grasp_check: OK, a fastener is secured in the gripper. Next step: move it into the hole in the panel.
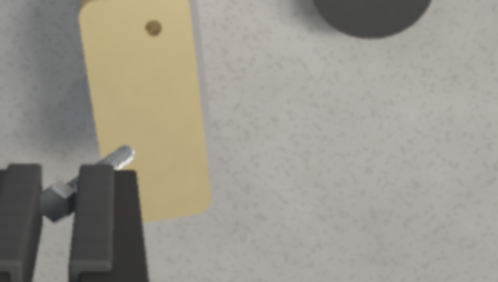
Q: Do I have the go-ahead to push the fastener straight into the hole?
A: No. Tilt the fastener's rear end 26° to the right and 17° further from the camera, pivoting on its tip. Move the fastener 13 mm to the right and 3 mm nearer to the camera. Then push it straight in.
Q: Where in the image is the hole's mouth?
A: [153, 28]
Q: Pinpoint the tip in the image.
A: [127, 152]
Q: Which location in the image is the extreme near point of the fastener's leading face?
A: [126, 144]
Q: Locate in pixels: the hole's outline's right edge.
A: [161, 27]
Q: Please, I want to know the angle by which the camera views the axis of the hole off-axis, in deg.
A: 20
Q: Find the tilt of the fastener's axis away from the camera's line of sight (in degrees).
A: 31
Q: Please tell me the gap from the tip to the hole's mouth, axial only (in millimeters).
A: 69
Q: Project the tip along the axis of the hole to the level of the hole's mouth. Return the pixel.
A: [116, 43]
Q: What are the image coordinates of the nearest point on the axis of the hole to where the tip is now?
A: [180, 130]
